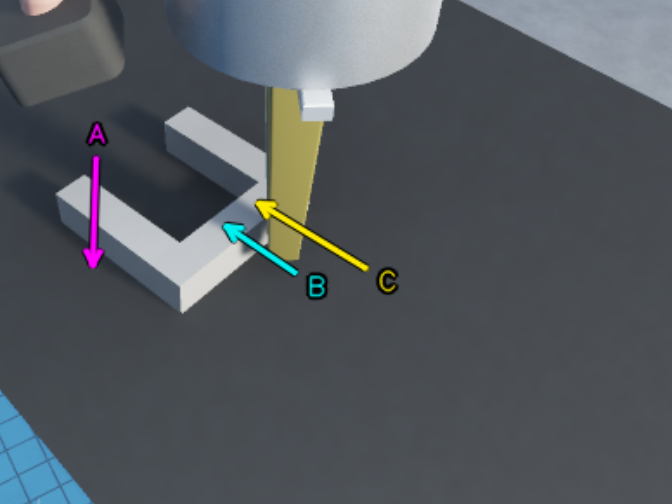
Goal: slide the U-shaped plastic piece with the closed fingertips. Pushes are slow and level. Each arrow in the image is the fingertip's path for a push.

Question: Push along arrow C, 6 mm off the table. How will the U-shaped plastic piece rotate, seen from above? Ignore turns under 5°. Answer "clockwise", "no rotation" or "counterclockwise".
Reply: counterclockwise

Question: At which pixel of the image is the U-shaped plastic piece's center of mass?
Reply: (197, 209)

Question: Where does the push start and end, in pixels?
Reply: From (365, 268) to (258, 203)
